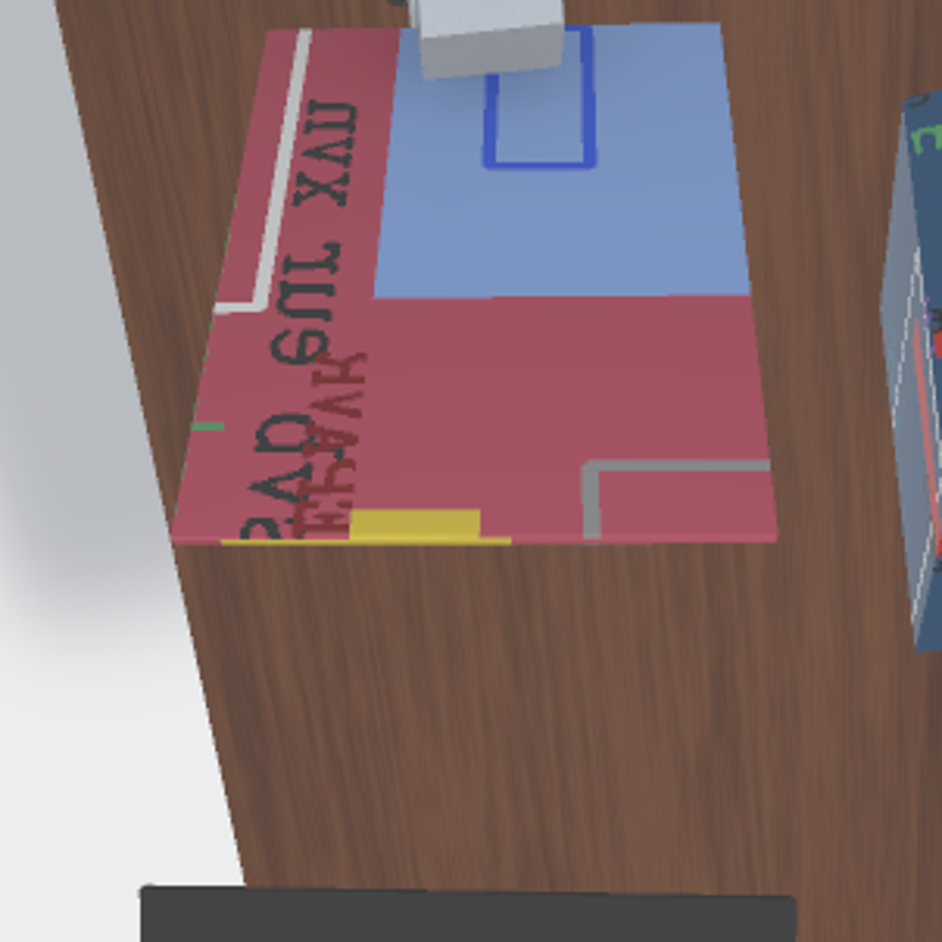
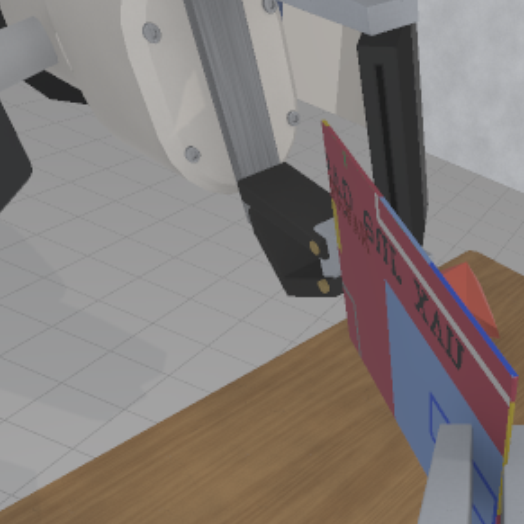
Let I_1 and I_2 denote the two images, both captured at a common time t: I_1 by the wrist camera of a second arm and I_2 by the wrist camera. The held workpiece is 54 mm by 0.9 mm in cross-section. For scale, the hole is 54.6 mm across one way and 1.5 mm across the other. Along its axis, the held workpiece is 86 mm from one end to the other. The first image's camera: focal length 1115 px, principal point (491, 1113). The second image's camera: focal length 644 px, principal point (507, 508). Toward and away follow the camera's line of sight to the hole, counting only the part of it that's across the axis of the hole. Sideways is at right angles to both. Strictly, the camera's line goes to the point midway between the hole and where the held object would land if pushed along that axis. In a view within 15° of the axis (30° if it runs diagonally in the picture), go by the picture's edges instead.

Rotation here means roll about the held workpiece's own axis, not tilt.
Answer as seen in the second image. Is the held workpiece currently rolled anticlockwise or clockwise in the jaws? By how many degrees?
3 degrees clockwise
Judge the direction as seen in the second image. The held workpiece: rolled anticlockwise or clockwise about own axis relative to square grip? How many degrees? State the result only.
3 degrees clockwise
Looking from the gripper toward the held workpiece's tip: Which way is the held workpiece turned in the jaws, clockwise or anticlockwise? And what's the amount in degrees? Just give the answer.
3 degrees clockwise
